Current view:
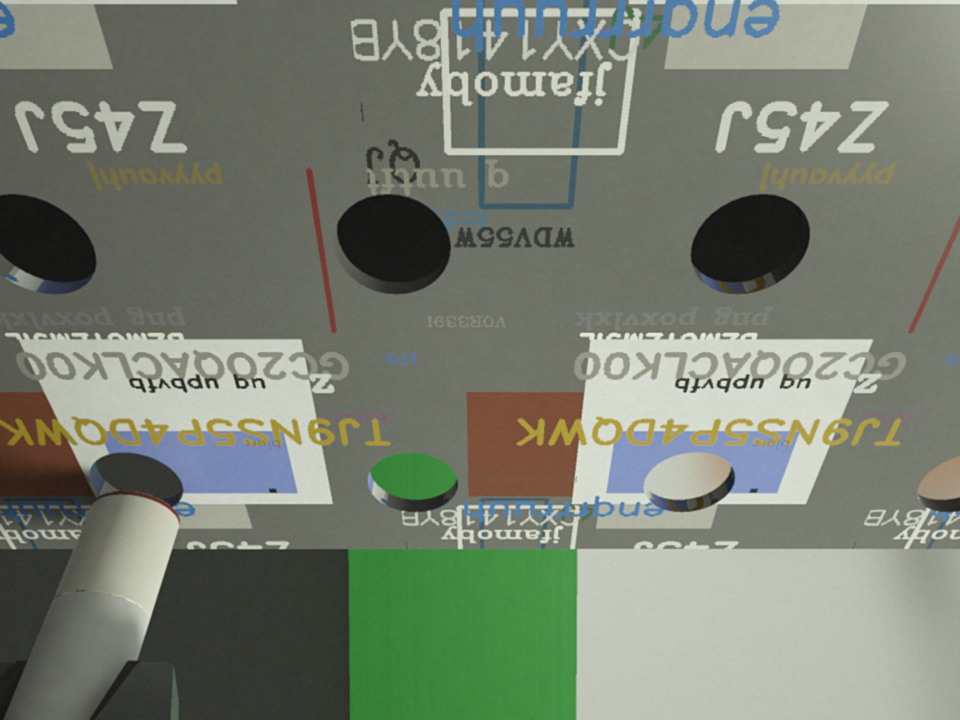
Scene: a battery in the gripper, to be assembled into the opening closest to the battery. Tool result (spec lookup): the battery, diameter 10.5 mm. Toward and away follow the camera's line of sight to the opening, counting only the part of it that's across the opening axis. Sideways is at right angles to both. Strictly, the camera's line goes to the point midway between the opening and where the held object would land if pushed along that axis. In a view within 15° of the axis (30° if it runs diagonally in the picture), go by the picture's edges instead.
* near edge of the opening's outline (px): [148, 456]
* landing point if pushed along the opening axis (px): [143, 498]
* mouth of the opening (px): [136, 483]
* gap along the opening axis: 2.2 mm
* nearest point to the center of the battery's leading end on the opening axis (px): [130, 497]
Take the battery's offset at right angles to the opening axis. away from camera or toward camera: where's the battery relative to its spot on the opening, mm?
away from camera, 2.6 mm
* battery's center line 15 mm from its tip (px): [96, 626]
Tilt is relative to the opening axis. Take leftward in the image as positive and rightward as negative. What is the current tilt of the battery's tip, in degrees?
3°
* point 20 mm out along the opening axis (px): [72, 628]
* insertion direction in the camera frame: [0.00, -0.64, 0.77]
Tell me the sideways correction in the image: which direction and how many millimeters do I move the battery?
Left, 1.4 mm
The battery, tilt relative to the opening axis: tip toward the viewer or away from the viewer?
toward
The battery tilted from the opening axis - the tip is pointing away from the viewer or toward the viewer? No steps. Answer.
toward
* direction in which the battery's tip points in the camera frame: [0.00, -0.71, 0.70]
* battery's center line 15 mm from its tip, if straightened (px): [91, 620]
